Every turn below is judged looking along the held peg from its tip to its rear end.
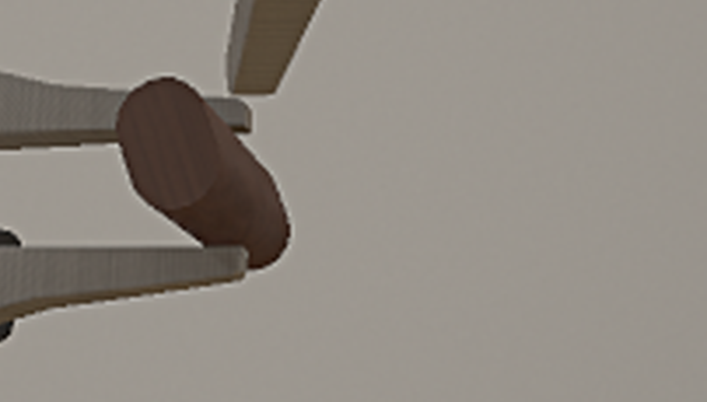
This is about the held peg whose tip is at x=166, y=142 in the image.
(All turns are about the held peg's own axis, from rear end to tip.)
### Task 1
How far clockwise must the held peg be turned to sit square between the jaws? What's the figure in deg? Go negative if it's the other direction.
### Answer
21
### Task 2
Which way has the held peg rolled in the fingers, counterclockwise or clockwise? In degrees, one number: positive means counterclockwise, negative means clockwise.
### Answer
21
